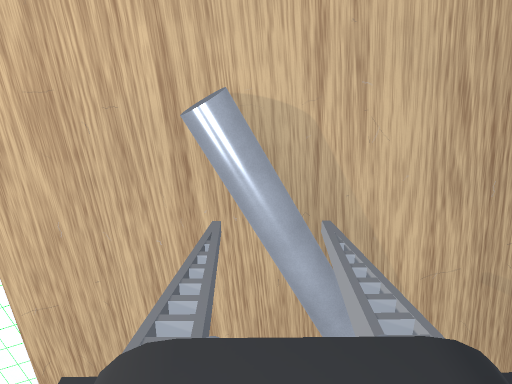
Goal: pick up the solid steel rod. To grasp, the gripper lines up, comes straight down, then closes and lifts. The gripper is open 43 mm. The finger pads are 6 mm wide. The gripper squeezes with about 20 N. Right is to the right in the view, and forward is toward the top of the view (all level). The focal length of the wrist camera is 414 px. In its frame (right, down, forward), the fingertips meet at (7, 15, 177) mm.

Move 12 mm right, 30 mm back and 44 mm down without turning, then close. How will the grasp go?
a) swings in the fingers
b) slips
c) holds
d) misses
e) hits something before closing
b

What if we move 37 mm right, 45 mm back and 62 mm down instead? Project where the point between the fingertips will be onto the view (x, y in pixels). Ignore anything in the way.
(326, 247)

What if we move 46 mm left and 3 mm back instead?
(164, 234)
